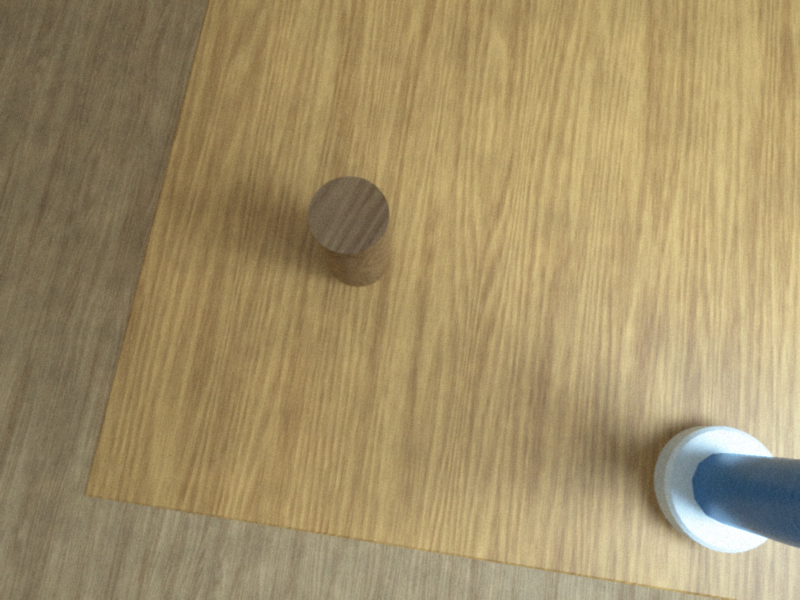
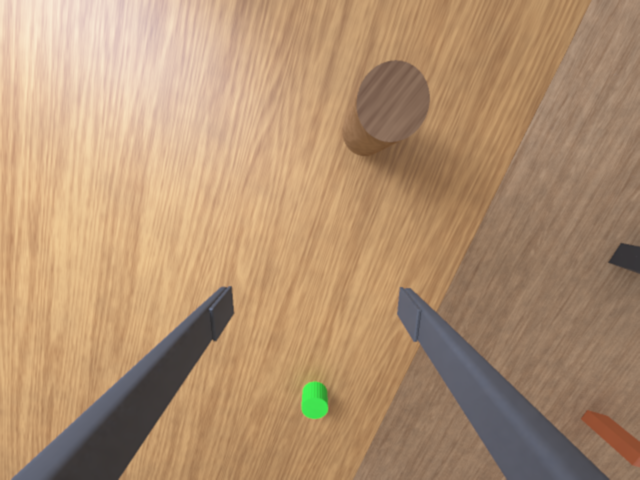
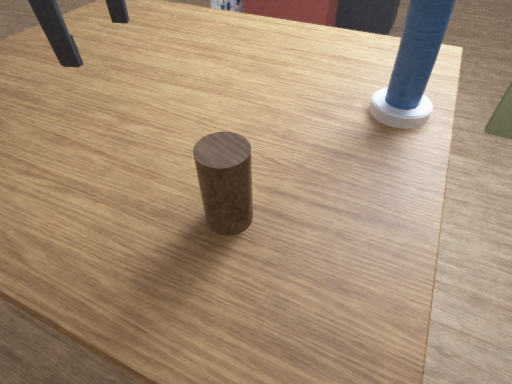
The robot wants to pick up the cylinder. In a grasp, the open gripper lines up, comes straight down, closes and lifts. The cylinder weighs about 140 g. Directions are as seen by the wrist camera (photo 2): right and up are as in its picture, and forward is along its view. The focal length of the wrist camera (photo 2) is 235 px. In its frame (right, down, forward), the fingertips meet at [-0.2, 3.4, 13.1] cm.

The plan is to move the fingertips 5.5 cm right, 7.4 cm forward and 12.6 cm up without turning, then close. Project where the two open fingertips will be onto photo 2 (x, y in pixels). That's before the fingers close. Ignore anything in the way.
[328, 133] and [432, 135]

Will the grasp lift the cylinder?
Yes.
